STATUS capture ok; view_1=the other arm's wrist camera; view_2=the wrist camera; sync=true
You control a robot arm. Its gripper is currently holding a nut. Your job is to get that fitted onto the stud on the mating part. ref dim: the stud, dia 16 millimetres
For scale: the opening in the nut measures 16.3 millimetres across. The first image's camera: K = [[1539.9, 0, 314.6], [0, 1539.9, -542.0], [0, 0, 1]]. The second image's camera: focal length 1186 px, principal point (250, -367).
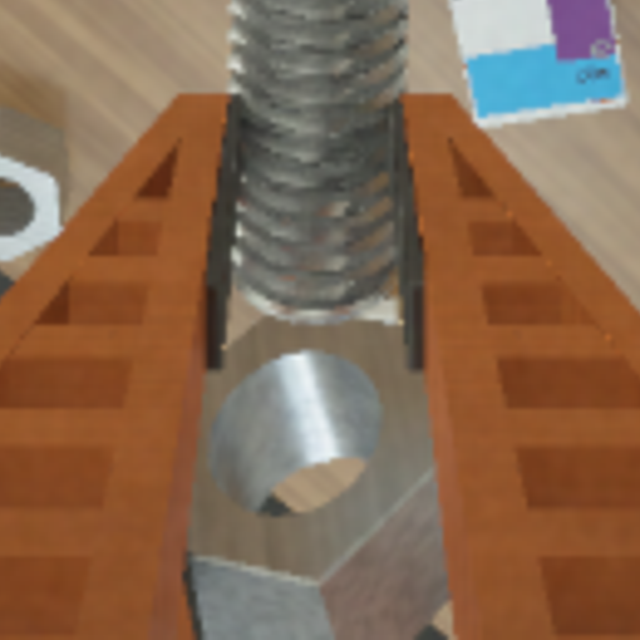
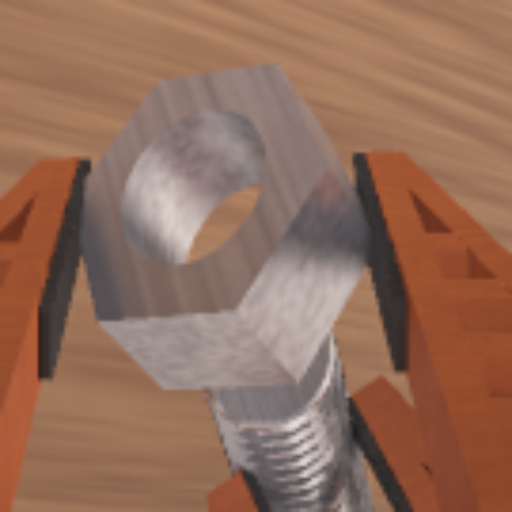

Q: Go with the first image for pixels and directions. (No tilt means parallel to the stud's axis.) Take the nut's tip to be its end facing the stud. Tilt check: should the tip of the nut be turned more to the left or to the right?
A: right
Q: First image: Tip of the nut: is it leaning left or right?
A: Left.
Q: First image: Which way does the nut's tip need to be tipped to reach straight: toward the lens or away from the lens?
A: Away from the lens, by 8°.
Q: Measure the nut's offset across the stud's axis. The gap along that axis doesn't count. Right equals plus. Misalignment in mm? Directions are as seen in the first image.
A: -1.4 mm
